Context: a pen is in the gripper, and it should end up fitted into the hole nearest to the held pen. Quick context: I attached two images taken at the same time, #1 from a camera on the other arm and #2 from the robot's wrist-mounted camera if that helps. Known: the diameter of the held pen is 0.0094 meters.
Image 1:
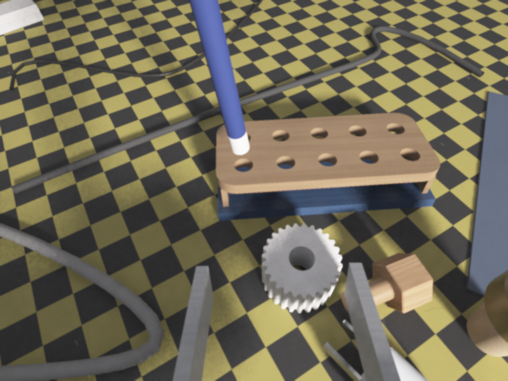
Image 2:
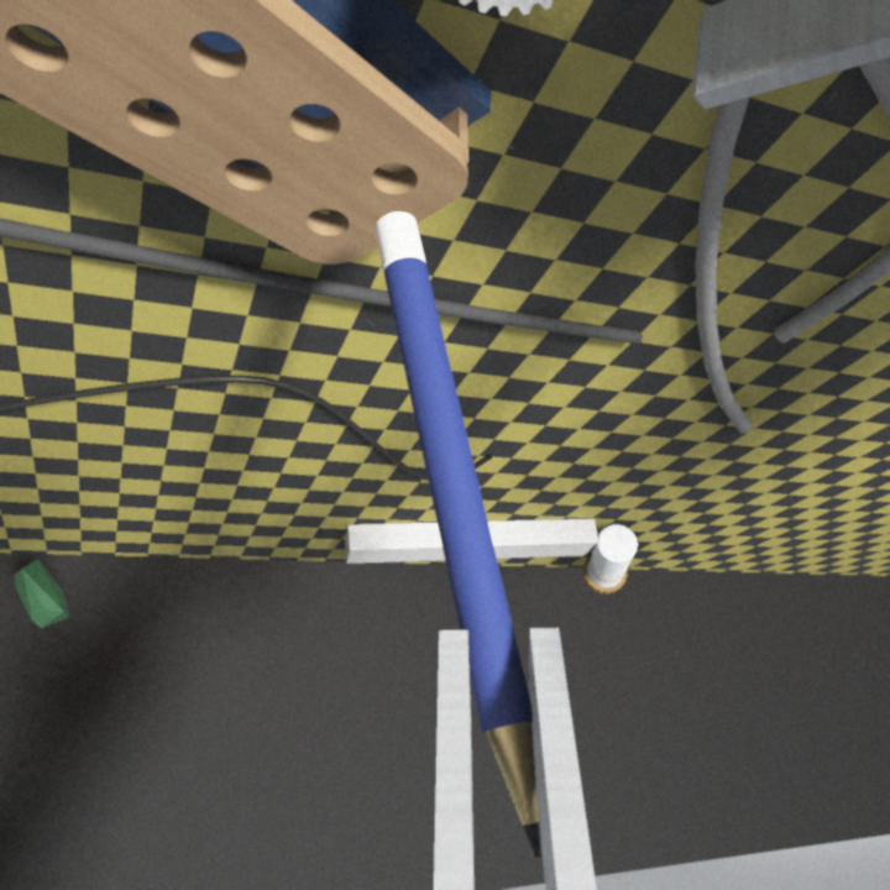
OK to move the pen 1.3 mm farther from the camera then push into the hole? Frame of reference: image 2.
No. That move goes the wrong way. Tilt the pen's tail end 10.8° left, pivoting on its leading end. Move the pen 1.3 mm closer to the camera. Then slide it straight in.
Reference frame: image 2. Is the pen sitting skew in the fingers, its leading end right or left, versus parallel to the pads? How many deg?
11.0° left
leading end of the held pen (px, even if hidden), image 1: (240, 148)
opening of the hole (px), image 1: (243, 165)
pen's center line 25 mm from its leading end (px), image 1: (232, 114)
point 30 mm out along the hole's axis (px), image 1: (240, 120)
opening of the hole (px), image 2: (394, 178)
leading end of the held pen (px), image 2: (394, 223)
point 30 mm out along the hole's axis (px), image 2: (393, 292)
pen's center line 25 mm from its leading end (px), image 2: (416, 317)
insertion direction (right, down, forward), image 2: [-0.02, -0.93, 0.37]
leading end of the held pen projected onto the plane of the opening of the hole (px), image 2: (394, 182)
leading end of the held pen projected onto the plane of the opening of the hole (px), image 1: (241, 164)
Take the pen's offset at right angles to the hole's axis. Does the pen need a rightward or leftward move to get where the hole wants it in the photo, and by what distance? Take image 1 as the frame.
Rightward, 0.9 mm
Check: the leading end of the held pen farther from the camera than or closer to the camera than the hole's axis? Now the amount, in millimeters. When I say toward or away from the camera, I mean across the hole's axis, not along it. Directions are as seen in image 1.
0.9 mm farther
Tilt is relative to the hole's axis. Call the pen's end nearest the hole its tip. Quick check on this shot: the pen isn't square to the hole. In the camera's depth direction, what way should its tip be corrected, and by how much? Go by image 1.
Toward the camera, 8.9°
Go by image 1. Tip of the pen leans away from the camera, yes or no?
Yes
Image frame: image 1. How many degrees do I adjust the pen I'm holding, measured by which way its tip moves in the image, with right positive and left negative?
-6.5°
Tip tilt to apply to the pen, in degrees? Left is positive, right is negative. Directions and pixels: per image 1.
+6.5°
